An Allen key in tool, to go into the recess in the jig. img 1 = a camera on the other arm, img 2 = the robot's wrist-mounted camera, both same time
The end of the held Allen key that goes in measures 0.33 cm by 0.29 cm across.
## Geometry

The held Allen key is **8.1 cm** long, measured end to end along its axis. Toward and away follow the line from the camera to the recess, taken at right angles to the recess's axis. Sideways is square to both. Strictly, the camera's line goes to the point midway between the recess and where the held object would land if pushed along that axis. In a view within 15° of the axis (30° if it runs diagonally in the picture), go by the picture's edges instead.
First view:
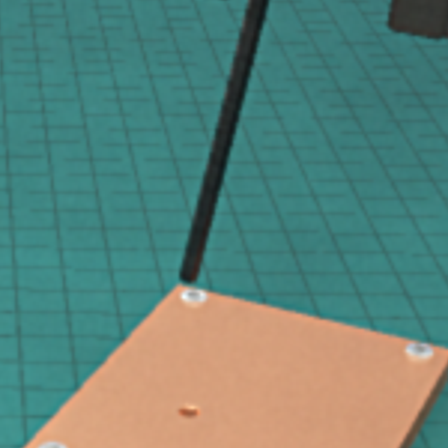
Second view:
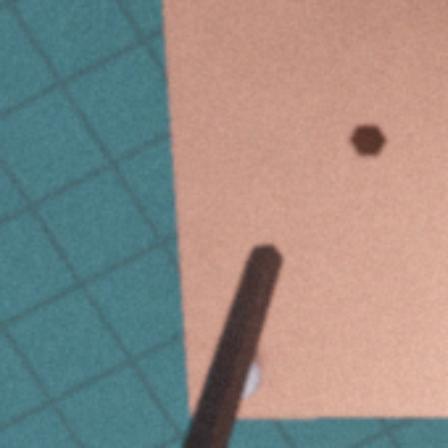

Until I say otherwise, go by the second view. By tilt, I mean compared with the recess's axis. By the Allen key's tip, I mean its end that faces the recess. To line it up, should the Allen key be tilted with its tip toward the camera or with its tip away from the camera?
Tilt it 4° with its tip toward the camera.
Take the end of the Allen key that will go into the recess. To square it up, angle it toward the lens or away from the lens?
Toward the lens
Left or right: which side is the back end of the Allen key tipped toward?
Right
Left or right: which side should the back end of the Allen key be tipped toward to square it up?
Left
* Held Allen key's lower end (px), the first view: [187, 279]
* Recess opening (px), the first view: [188, 411]
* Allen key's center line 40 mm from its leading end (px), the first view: [245, 51]
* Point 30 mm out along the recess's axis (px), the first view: [206, 256]
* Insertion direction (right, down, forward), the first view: [-0.03, 0.81, 0.59]
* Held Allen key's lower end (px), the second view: [265, 258]
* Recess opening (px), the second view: [367, 140]
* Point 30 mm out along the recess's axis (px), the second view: [283, 301]
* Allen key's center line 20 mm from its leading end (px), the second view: [220, 396]
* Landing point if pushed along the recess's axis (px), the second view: [336, 133]
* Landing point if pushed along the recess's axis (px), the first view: [174, 404]
